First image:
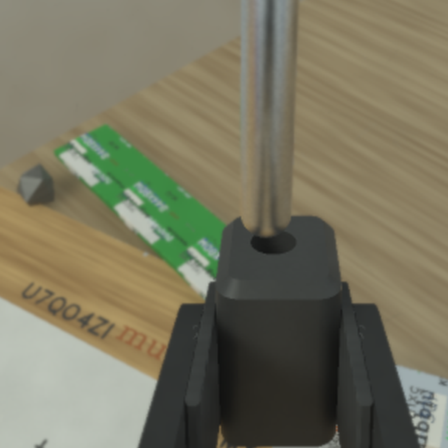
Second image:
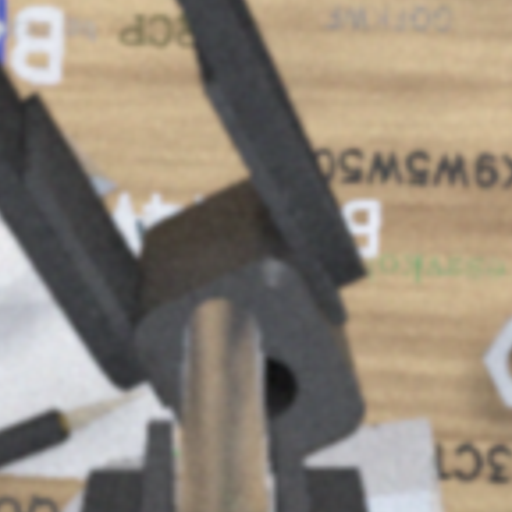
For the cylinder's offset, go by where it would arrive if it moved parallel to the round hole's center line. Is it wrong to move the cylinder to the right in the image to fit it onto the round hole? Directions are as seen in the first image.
No
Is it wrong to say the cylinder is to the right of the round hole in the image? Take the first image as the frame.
Yes
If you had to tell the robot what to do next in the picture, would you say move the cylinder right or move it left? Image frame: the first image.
I'd say move it right.
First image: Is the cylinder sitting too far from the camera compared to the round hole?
No
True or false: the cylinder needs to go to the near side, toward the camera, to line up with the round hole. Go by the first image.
False
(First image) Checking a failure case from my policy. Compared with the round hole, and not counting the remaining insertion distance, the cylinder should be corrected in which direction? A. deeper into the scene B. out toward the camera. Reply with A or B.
A
